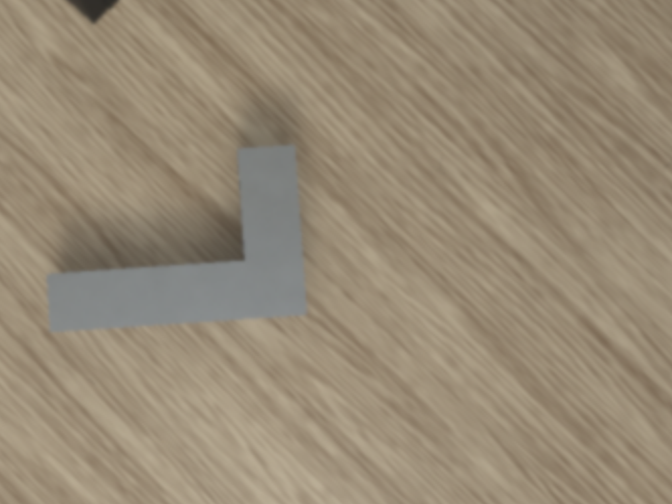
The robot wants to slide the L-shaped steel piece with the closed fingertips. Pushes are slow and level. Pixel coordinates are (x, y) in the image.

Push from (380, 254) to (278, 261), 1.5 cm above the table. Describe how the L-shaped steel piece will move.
It slides along with almost no turn.

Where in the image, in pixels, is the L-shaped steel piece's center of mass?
(206, 266)

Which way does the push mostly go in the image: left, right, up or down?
left
